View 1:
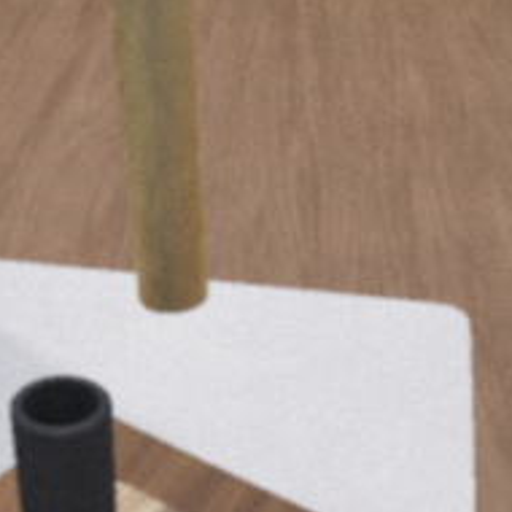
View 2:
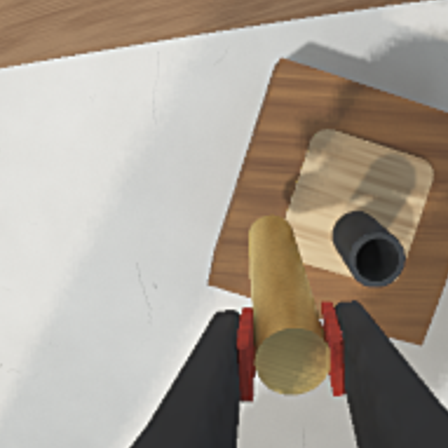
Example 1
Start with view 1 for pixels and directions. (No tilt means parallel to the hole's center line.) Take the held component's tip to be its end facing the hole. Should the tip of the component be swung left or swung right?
It should be swung left.
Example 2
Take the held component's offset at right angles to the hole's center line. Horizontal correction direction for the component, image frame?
left
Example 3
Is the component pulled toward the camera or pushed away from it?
pushed
